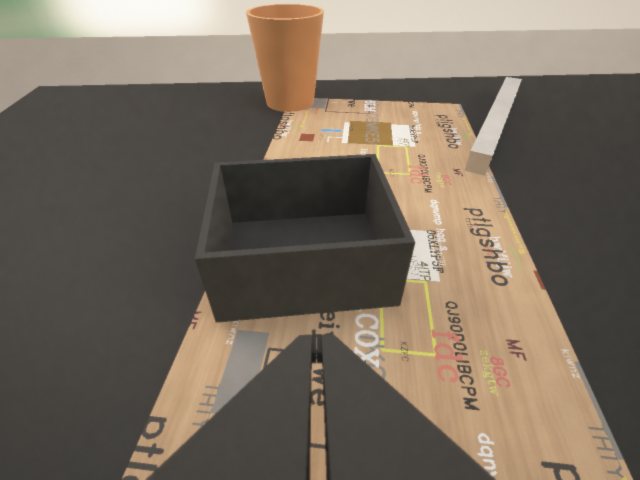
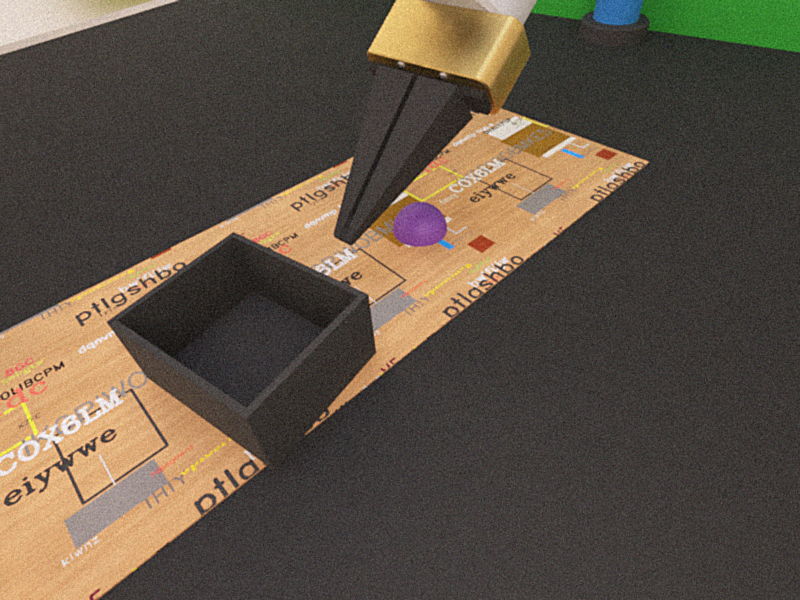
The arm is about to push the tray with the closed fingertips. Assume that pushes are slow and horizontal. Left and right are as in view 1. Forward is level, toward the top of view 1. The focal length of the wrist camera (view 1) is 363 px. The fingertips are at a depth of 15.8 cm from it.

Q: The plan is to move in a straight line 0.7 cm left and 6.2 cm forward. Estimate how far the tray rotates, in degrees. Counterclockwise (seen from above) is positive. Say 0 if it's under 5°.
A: 0

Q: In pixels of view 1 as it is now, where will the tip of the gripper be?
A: [305, 242]

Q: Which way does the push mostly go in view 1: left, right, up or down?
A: up
